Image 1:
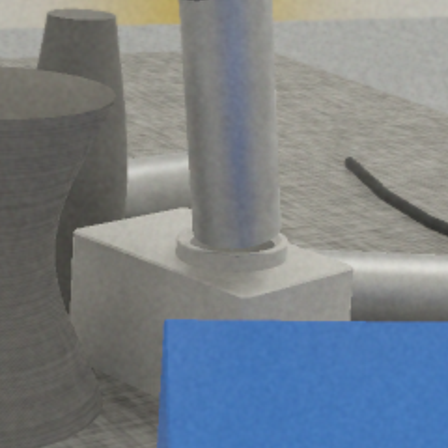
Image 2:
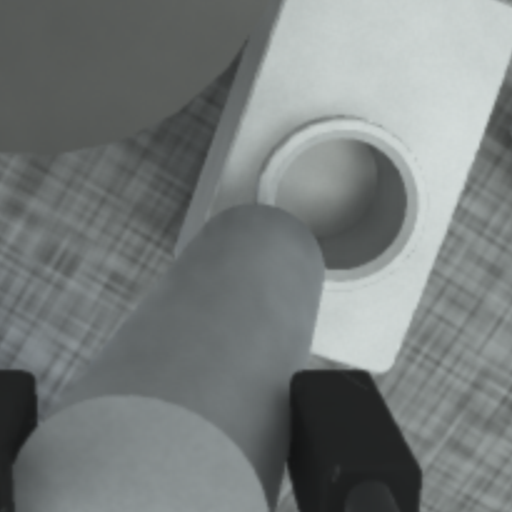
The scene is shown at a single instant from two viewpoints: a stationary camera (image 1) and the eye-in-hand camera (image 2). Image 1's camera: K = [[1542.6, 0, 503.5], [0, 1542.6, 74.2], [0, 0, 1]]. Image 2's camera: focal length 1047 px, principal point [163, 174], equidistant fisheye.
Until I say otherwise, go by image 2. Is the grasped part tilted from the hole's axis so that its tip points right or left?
Right
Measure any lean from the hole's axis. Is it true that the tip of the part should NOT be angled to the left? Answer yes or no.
no
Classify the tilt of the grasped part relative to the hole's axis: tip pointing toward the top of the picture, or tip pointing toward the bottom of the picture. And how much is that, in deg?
Down, 1°
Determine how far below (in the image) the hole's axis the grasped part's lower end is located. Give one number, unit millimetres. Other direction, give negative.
+11.0
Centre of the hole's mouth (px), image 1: [232, 238]
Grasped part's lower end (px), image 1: [237, 228]
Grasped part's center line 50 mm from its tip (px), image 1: [229, 79]
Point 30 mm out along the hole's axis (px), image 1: [238, 149]
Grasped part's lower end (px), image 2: [255, 272]
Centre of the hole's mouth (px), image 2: [343, 206]
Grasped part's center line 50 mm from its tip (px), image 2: [216, 353]
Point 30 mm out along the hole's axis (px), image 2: [371, 240]
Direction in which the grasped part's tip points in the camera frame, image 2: [0.20, -0.15, 0.97]
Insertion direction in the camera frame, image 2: [0.00, -0.16, 0.99]
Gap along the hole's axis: 9.8 mm
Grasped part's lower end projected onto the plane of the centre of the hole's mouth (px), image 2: [251, 259]
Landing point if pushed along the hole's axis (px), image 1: [235, 258]
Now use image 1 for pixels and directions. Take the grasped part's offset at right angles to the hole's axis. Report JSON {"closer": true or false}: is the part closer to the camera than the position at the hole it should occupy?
{"closer": true}
